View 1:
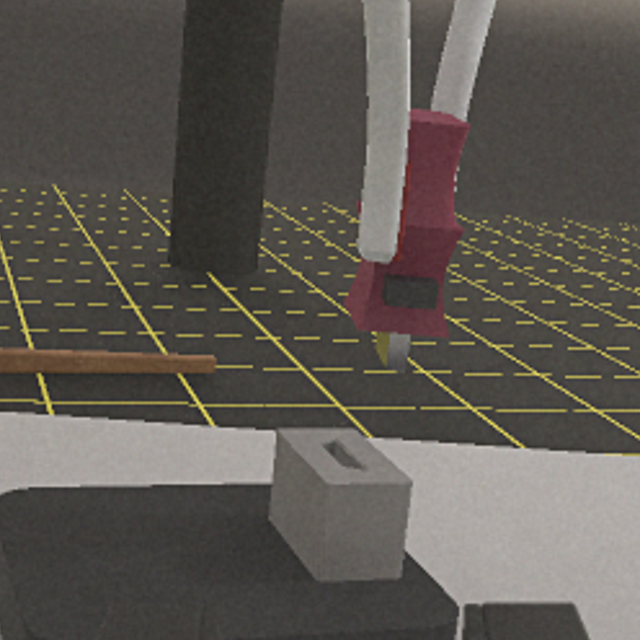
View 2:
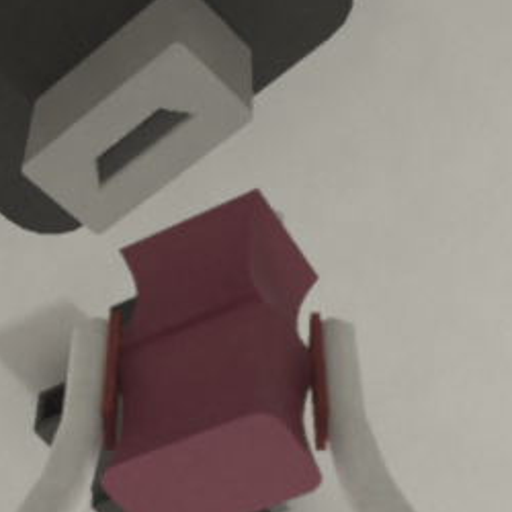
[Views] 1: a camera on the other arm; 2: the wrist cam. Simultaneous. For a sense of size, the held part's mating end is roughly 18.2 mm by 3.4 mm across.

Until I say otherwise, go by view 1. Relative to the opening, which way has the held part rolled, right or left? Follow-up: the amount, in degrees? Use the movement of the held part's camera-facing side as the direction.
Left, 12°
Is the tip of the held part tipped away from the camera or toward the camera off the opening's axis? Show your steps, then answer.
If it were straight, the held part would be seen about 77° from end-on
It's seen about 75° from end-on
Its back end leans 77 - 75 = 2° toward the camera, so its tip points away from the camera
=> Away
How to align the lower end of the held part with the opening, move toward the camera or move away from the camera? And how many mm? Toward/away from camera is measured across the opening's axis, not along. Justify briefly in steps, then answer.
View 1: tip at (388, 359), opening at (342, 454)
View 2: tip at (221, 226), opening at (135, 143)
Let g be the gap along the axis, d the offset away from view 1's camera, and s the offset to the right in view 1
s ≈ 7.1 mm
In view 1 it looks 19.5 mm out along the axis: 0.95 g + 0.3 d = 19.5
In view 2 it looks 13.0 mm across the axis (right is positive): 0.9 d + 0.44 s = 13.0
Solving: g = 17.1 mm, d = 11.0 mm
=> Toward, 11.0 mm
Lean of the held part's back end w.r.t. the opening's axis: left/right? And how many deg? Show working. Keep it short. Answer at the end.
Tip at (388, 359)
30 mm back along its center line: (409, 208)
If it were straight, that would be at (406, 206)
The difference has a component of 2.7 px right
At about 5.25 px/mm, that's 2.7 / 5.25 = 0.5 mm
Its back end leans asin(0.5 / 30) = 1° that way, so its tip points left
=> Right, 1°
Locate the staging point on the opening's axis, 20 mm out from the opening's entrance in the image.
(352, 353)
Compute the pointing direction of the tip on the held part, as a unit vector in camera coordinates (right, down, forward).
[-0.12, 0.94, 0.33]
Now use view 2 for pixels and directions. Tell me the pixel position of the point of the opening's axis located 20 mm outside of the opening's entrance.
(129, 222)
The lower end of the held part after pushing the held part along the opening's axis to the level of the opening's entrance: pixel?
(220, 160)
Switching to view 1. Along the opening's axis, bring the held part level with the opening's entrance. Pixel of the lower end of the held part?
(379, 441)
